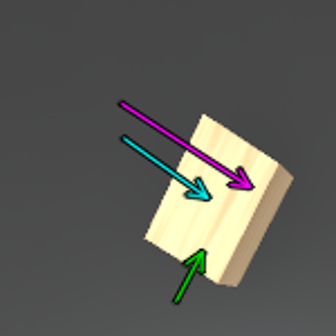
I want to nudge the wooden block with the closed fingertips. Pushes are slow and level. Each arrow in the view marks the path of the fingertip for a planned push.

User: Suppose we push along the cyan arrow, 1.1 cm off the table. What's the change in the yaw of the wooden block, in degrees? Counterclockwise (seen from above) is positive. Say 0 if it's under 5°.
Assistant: 0
